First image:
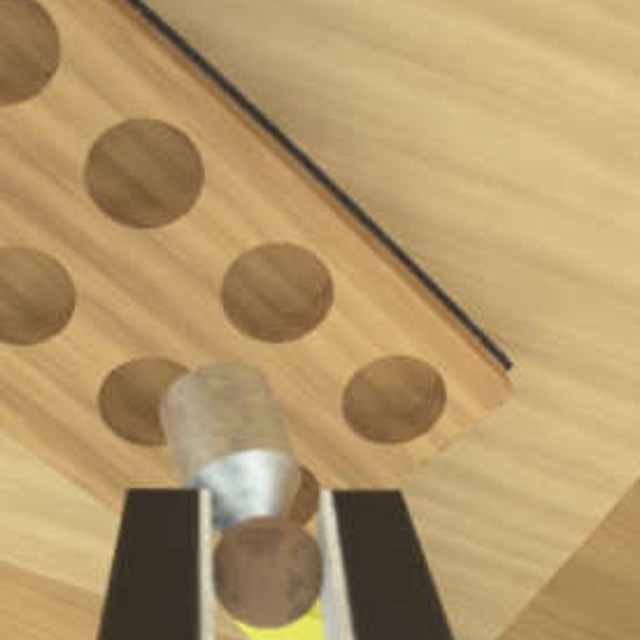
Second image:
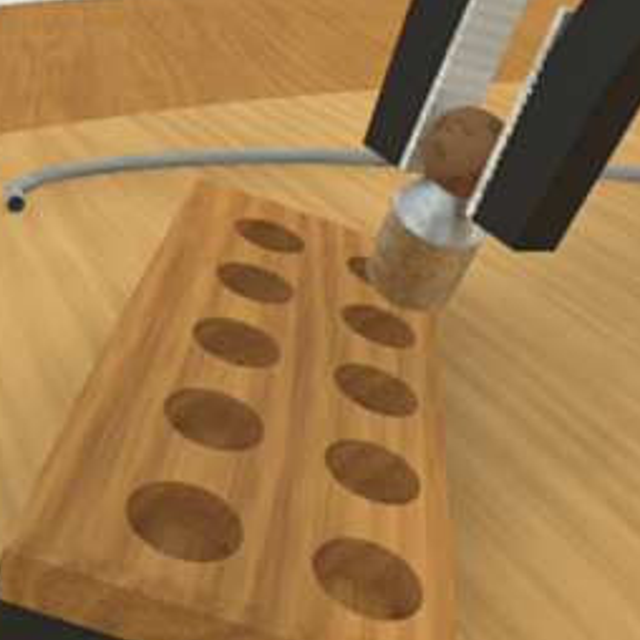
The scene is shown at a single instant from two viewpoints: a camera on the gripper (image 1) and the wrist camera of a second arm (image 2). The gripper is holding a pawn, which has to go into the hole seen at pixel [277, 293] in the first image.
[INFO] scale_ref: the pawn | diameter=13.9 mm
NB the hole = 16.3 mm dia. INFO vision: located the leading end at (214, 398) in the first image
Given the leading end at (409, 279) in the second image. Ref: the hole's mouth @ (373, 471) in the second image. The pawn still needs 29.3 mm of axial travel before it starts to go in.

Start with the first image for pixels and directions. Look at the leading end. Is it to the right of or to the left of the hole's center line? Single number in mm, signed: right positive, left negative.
-9
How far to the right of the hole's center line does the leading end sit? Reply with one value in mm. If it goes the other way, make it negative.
-9
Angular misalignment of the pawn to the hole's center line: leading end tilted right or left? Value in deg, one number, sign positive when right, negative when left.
-11
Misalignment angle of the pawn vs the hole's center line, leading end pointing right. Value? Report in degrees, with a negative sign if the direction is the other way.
-11
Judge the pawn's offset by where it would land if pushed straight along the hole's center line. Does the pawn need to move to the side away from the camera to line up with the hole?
Yes
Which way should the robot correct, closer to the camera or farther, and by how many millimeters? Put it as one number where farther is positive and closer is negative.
+2 mm
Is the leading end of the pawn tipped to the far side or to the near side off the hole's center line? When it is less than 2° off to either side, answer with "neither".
near side
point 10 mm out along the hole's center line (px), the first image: (281, 328)
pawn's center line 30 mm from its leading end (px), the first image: (278, 609)
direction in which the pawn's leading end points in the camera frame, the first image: [-0.22, -0.76, 0.62]
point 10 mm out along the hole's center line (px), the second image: (396, 420)
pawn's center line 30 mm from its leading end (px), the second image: (481, 125)
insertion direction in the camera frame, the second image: [-0.35, 0.75, 0.56]
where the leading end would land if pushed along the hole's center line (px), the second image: (341, 433)
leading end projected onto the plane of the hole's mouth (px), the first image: (211, 285)
